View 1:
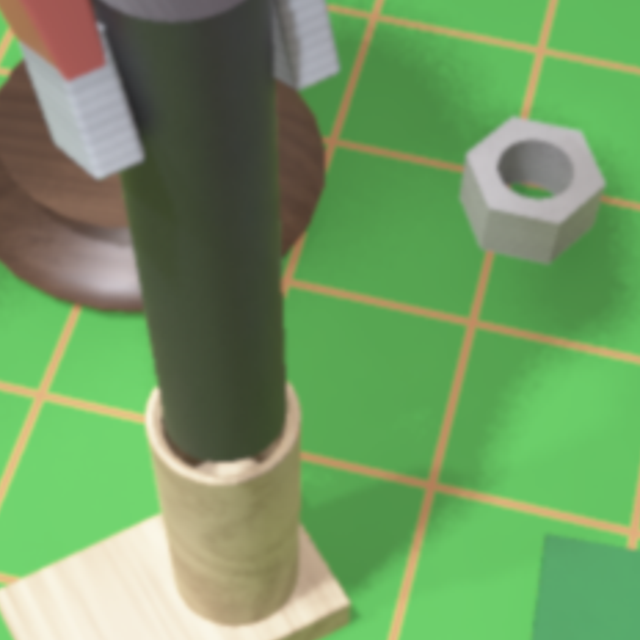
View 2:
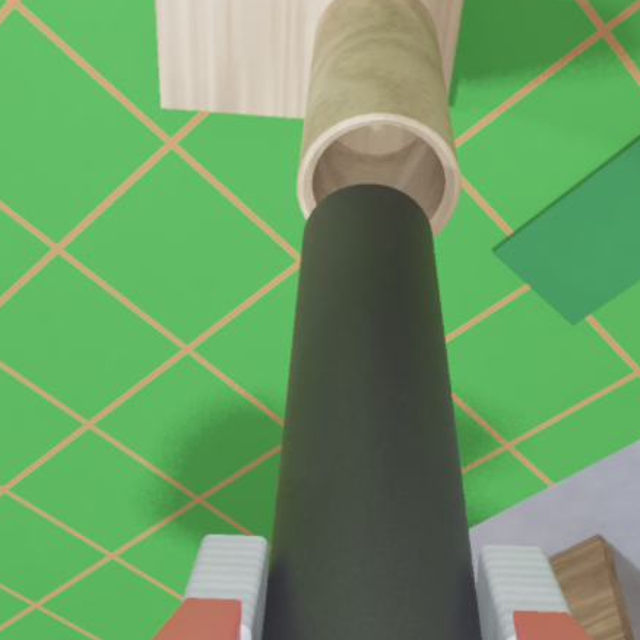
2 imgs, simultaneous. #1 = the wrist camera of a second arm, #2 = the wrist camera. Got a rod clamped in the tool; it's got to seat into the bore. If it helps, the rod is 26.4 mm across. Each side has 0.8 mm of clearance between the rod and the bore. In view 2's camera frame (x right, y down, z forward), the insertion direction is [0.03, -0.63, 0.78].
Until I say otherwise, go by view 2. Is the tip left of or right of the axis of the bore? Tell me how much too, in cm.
0.24 cm left

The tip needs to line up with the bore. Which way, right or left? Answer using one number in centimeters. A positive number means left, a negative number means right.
-0.24
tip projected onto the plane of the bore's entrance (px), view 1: [227, 438]
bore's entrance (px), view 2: [378, 190]
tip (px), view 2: [367, 242]
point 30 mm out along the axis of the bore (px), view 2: [380, 273]
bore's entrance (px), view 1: [223, 416]
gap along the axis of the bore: 1.15 cm
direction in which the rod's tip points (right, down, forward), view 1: [-0.01, 0.48, 0.87]

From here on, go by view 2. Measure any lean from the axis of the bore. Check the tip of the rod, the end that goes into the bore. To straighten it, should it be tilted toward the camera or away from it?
Toward the camera

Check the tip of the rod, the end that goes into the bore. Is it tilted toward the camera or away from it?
Away from it

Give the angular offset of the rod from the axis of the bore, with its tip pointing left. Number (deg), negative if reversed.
0

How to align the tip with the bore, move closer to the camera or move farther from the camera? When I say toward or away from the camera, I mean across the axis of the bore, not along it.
closer

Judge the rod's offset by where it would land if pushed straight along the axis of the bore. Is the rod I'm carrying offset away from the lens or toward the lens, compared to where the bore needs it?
It's offset away from the lens.
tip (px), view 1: [225, 410]
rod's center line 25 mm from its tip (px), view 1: [217, 338]
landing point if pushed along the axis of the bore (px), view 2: [367, 212]
